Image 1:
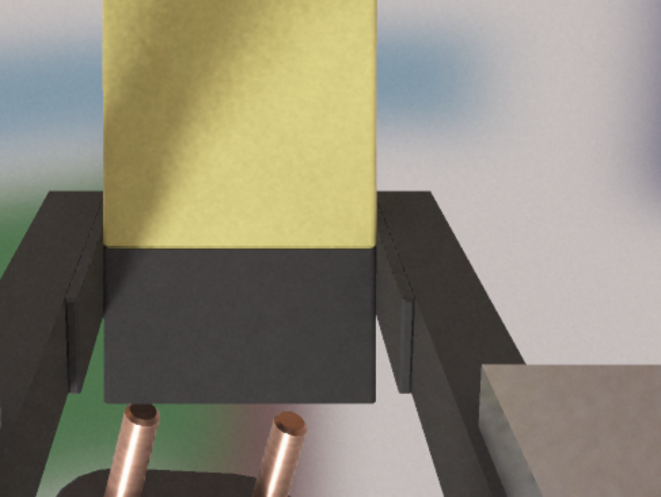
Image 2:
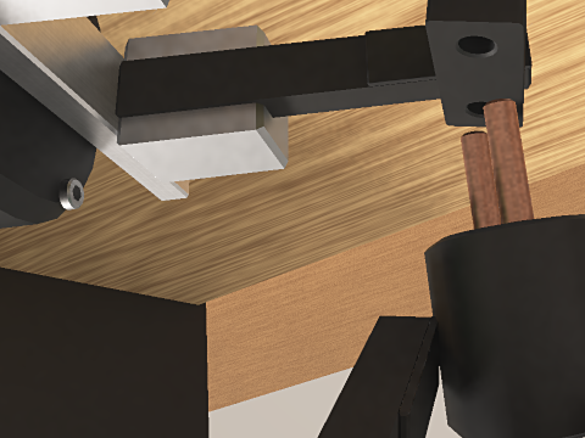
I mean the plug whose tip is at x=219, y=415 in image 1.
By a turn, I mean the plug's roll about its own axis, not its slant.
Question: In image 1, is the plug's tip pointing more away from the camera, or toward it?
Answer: Toward
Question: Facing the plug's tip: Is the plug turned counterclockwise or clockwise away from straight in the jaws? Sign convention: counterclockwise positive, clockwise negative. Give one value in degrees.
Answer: +14.2
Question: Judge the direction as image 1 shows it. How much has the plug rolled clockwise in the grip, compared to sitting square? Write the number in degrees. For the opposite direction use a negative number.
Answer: -14.2
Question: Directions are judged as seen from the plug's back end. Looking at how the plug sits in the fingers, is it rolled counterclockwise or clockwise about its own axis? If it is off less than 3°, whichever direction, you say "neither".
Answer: Clockwise
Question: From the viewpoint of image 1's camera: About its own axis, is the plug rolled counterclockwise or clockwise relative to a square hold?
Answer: Counterclockwise
